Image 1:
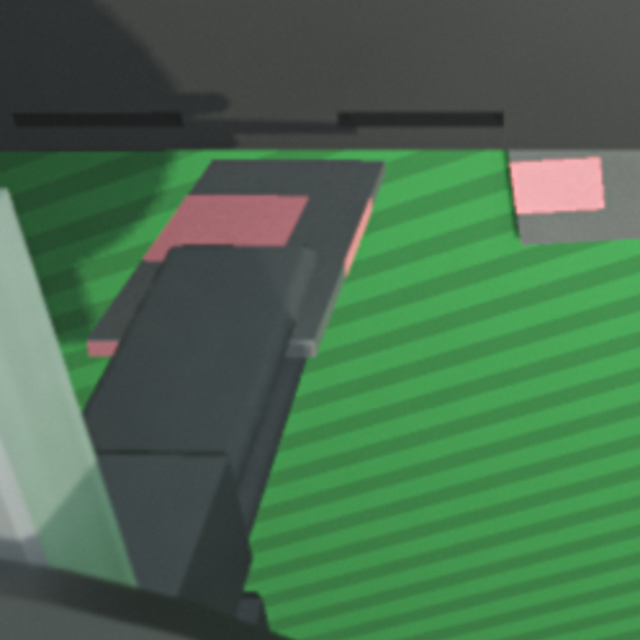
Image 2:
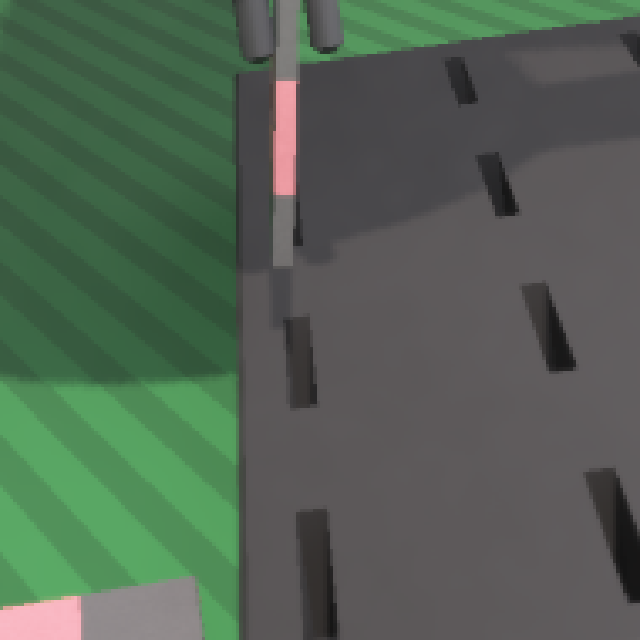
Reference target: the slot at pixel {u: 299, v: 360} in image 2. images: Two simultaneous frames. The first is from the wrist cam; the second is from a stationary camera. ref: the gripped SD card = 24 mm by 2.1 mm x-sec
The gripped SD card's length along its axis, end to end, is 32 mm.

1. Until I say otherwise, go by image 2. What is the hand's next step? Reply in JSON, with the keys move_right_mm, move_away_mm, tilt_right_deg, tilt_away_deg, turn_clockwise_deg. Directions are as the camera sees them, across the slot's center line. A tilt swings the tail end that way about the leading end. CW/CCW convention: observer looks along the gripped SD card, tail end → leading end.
{"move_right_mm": 0.0, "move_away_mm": -15.4, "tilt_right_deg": -9, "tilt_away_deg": -1, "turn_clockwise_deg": 0}
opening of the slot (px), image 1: [420, 119]
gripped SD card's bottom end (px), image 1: [299, 165]
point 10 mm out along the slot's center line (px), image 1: [408, 169]
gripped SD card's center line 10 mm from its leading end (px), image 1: [274, 212]
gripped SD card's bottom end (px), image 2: [280, 233]
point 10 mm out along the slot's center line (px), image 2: [286, 269]
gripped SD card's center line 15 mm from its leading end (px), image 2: [283, 99]
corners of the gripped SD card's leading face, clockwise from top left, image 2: [268, 200], [287, 200], [292, 270], [272, 269]
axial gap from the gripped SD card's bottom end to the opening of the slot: 9 mm
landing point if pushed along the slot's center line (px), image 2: [291, 307]
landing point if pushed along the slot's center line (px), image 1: [317, 122]
